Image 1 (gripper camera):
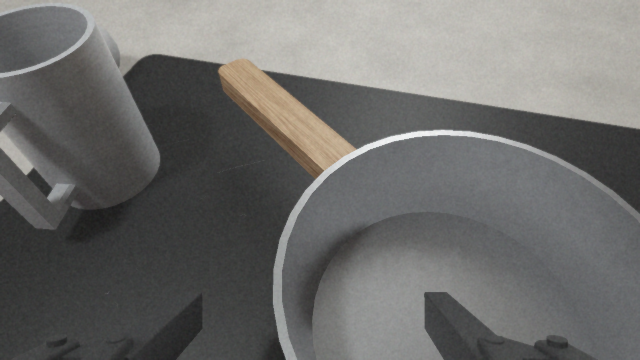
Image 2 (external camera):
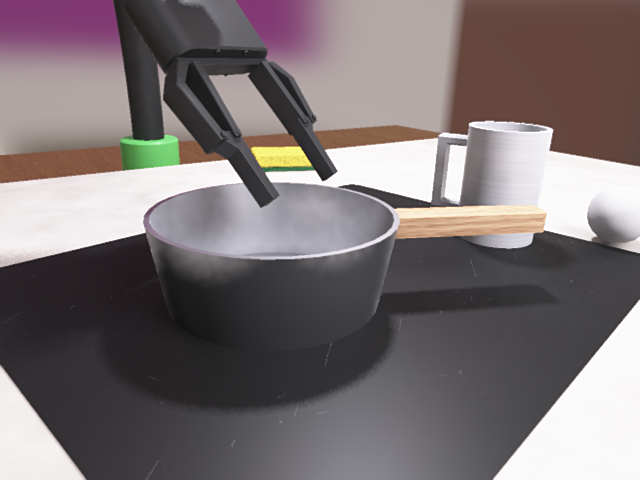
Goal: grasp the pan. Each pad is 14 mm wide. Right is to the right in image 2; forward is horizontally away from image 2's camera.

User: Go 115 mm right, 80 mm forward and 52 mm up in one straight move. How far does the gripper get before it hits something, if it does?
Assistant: All the way
